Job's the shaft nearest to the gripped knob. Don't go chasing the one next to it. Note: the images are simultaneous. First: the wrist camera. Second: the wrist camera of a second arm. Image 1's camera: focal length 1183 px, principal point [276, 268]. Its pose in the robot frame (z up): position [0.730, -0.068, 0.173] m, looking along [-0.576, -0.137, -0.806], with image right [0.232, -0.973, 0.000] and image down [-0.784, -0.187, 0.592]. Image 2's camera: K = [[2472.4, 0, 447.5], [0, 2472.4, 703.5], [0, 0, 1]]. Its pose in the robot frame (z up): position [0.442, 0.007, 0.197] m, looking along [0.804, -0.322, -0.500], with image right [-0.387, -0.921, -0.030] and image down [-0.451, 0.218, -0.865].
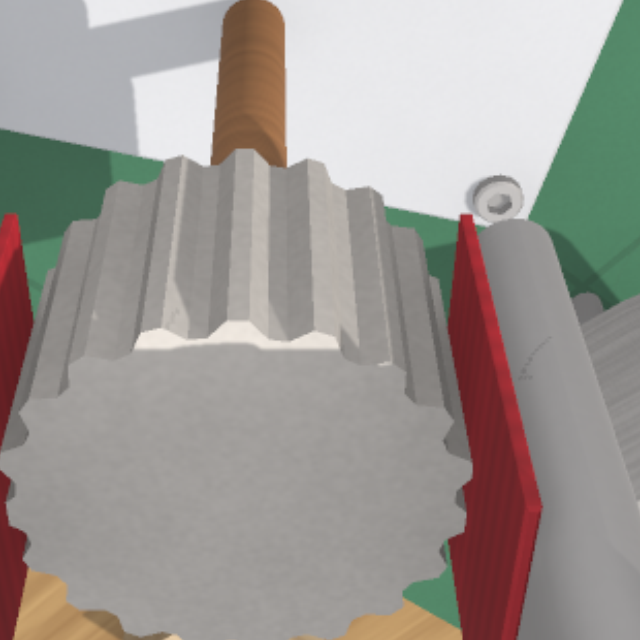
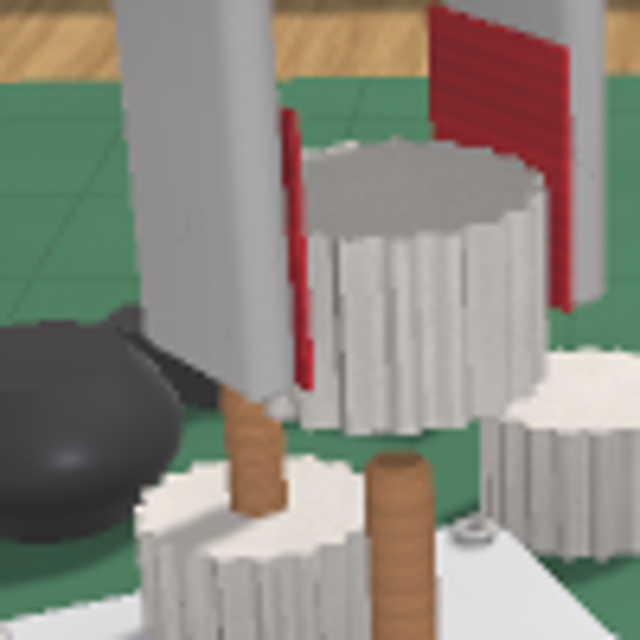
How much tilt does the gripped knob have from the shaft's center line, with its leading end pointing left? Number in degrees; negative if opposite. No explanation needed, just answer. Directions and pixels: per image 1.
0
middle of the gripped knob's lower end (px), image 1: [242, 319]
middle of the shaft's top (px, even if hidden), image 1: [245, 250]
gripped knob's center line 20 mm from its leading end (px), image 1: [236, 503]
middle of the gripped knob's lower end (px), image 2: [393, 373]
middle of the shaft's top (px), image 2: [397, 459]
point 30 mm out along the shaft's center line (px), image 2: [385, 188]
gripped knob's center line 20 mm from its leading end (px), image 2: [385, 190]
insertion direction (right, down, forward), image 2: [0.03, 0.87, 0.50]
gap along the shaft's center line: 10 mm
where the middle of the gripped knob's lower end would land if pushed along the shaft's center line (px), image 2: [397, 459]
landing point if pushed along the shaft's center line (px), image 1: [245, 250]
